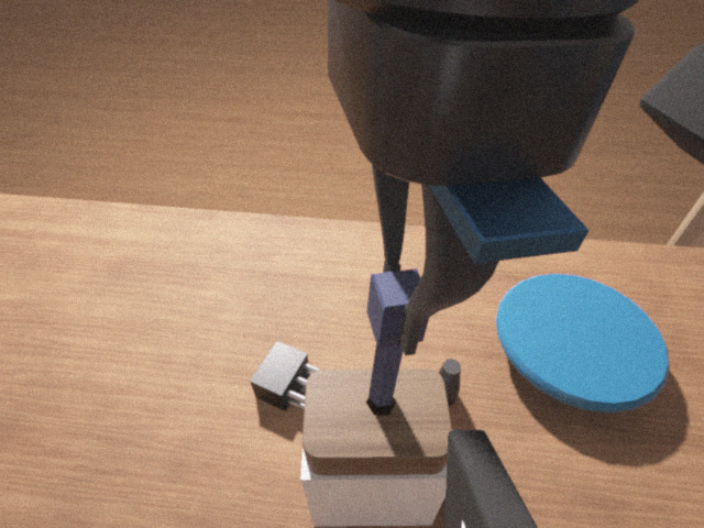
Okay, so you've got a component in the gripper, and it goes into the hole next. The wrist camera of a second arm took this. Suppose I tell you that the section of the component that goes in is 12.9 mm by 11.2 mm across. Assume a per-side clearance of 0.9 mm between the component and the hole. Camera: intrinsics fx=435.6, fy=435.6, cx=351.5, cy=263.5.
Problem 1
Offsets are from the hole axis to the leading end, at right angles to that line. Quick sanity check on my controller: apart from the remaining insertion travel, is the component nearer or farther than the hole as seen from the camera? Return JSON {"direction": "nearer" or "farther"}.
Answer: {"direction": "farther"}
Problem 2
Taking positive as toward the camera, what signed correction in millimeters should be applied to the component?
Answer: +2.4 mm
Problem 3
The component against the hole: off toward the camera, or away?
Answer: away
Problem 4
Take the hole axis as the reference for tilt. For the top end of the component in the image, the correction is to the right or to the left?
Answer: left
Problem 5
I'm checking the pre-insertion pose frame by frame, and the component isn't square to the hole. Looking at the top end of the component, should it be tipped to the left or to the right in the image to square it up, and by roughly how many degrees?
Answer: To the left, about 3°
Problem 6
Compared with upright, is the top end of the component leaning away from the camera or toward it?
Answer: away
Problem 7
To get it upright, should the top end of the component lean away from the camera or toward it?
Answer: toward
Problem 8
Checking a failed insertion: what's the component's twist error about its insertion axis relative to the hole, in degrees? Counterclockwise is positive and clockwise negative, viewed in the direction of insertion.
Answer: 12°
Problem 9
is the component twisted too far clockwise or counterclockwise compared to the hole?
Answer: counterclockwise
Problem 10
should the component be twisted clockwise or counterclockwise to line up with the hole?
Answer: clockwise
